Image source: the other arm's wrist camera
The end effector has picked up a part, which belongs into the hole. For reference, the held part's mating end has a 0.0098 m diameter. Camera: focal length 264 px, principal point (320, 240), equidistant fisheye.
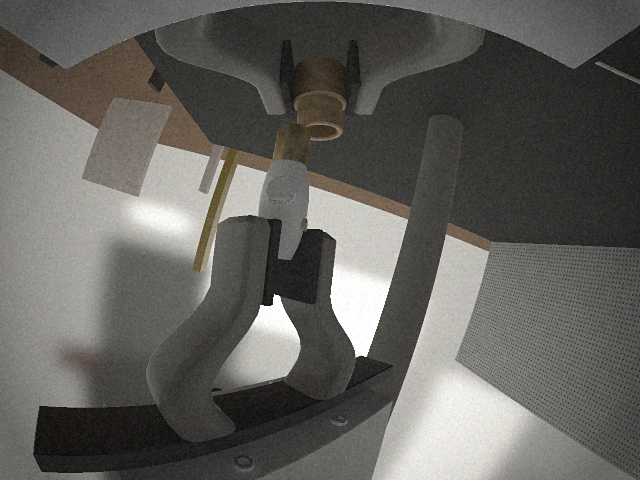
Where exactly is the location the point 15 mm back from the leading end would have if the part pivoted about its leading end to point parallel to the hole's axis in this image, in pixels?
(293, 179)
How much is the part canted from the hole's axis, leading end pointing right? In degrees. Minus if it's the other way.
6
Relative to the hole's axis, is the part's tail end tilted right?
no
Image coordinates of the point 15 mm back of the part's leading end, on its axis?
(287, 178)
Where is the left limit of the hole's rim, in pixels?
(303, 132)
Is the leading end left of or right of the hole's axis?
left
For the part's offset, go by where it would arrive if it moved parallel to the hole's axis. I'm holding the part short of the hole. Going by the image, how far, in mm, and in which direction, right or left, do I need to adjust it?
7.5 mm, right
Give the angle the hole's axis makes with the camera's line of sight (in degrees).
66
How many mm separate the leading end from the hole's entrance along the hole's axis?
0.7 mm
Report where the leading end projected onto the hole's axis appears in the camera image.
(320, 134)
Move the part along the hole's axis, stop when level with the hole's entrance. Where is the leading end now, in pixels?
(294, 128)
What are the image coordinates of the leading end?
(294, 130)
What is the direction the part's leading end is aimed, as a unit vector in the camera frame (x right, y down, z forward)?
[0.11, -0.99, 0.08]
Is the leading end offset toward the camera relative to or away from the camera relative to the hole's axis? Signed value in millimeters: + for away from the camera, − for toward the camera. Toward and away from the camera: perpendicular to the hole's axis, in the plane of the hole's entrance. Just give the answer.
-3.0
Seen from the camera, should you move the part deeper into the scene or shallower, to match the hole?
Deeper
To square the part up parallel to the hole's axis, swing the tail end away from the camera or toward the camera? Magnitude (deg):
4 degrees away
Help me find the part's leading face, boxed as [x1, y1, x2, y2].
[280, 123, 309, 137]
